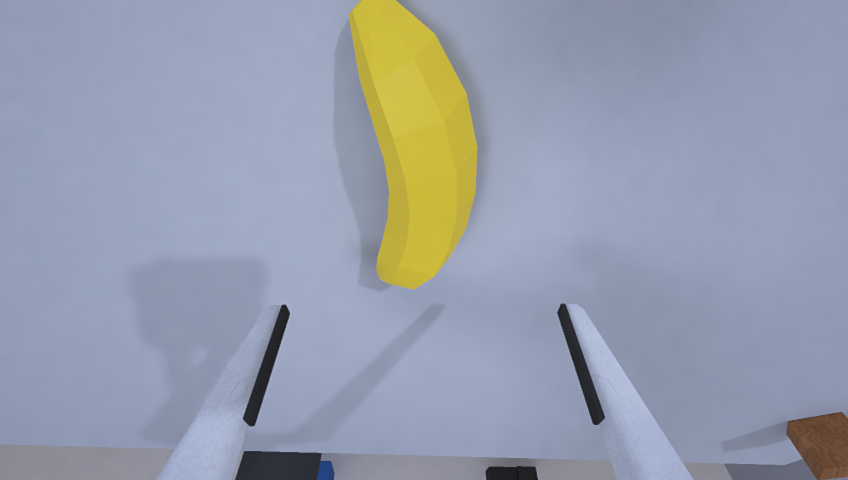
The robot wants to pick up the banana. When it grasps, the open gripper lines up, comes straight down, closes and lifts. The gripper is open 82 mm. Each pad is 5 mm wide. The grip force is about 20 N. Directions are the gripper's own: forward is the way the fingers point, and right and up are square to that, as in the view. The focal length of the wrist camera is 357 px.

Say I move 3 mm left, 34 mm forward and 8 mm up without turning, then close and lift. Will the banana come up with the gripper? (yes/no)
yes

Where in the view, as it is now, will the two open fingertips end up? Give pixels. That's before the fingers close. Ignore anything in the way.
[300, 214] and [530, 214]

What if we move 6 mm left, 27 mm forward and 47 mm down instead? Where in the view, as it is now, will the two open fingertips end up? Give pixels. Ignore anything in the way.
[319, 319] and [502, 318]

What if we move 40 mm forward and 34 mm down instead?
[332, 278] and [514, 278]

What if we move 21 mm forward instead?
[305, 256] and [541, 256]

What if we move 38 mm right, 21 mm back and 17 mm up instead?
[412, 341] and [773, 340]

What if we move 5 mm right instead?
[303, 308] and [573, 307]
